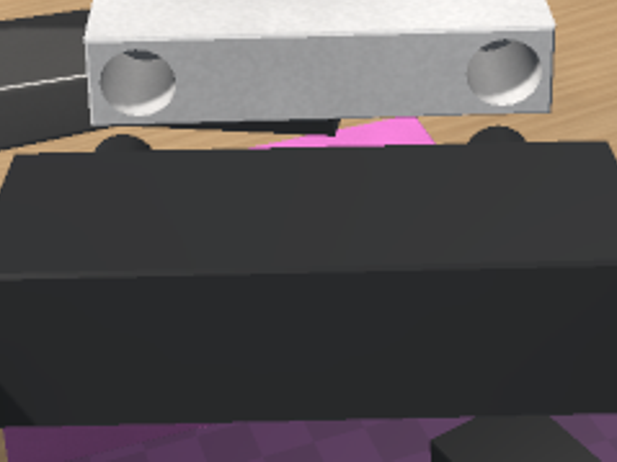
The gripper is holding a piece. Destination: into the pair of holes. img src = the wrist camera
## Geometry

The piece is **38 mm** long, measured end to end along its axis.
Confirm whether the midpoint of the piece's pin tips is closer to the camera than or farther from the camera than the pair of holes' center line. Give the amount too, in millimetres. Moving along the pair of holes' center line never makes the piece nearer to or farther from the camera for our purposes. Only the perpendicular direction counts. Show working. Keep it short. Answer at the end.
Leading end at [310, 158], pair of holes at [321, 77]
Gap along the axis ≈ 5.3 mm
Pushed straight in, it lands at [309, 133]
Its miss has a component of 54.5 px farther from the camera
Scale that way ≈ 7.42 px/mm
Offset = 54.5 / 7.42 = 7.3 mm
Answer: 7.3 mm farther
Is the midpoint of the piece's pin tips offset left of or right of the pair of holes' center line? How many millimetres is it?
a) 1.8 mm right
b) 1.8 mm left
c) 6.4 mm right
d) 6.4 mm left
b
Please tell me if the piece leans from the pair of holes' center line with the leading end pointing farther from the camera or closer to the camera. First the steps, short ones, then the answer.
Leading end at [310, 158]
30 mm back along its center line: [315, 298]
If it were straight, that would be at [320, 335]
The difference has a component of 35.3 px closer to the camera
At about 8.61 px/mm, that's 35.3 / 8.61 = 4.1 mm
Its back end leans asin(4.1 / 30) = 8° that way, so its leading end points farther from the camera
Answer: Farther
